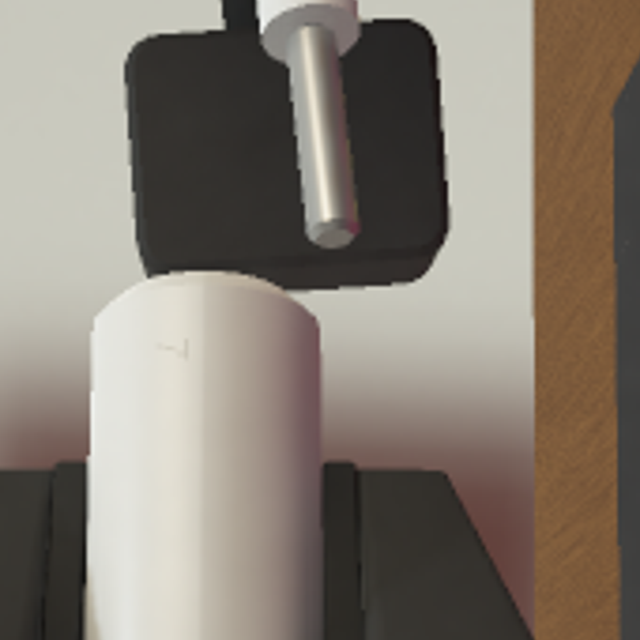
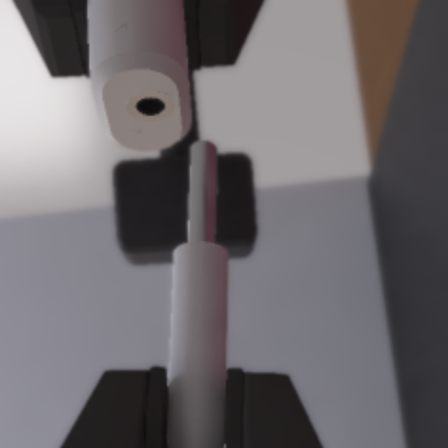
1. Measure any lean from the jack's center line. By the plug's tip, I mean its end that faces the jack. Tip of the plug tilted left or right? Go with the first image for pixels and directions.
Right
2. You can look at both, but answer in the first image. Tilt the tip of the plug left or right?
Left
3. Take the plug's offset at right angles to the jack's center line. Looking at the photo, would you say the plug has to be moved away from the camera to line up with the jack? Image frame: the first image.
No
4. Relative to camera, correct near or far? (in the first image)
Near
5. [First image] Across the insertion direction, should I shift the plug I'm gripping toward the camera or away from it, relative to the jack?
I should shift it toward the camera.
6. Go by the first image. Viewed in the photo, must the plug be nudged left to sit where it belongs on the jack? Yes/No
Yes
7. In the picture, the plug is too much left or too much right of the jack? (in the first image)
Too much right
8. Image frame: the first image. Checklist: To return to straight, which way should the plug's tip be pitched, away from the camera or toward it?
The tip should be pitched 2° away from the camera.
